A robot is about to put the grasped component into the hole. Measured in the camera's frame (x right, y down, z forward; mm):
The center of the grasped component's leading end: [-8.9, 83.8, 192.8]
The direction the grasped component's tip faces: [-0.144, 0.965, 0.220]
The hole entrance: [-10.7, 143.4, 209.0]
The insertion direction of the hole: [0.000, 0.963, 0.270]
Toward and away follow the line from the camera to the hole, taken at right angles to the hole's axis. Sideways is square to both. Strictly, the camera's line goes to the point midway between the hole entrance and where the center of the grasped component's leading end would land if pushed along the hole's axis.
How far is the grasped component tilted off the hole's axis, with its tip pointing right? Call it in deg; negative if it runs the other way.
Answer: -8

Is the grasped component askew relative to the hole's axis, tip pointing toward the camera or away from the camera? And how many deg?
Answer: Toward, 2 deg

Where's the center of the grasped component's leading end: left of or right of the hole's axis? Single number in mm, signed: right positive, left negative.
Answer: 1.9
